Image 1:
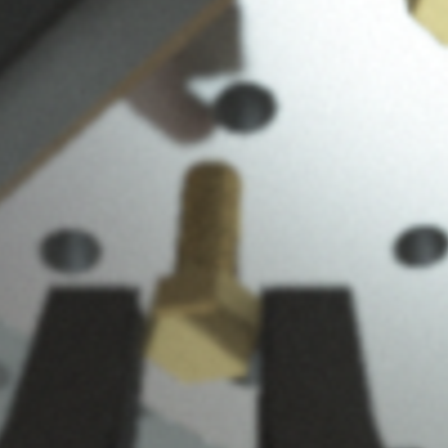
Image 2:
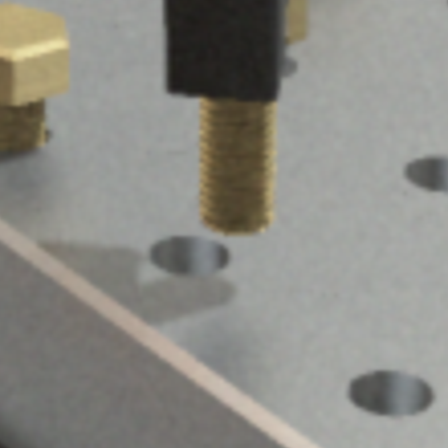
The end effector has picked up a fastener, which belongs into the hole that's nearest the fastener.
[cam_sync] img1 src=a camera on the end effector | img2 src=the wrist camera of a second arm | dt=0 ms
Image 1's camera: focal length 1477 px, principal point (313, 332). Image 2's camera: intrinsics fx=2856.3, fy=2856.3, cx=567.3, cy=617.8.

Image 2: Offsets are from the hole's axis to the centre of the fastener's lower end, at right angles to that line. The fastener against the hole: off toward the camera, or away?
toward the camera

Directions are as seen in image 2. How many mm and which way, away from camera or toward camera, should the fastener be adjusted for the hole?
5.2 mm away from the camera.

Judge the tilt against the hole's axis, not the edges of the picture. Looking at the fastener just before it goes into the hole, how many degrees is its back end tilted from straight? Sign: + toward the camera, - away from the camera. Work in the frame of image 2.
+5°

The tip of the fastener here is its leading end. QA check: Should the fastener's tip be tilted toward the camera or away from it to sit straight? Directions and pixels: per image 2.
The tip should be tilted 5° toward the camera.

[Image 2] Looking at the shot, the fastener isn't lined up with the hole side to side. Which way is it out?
Right

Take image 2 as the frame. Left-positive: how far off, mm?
-4.8 mm
